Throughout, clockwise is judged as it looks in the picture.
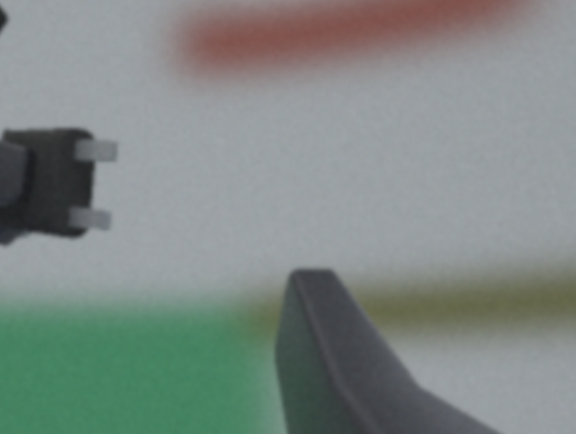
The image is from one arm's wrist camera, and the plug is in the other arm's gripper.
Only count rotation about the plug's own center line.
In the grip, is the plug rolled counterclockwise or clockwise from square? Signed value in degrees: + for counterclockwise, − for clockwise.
+8
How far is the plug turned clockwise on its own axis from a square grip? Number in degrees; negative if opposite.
-8
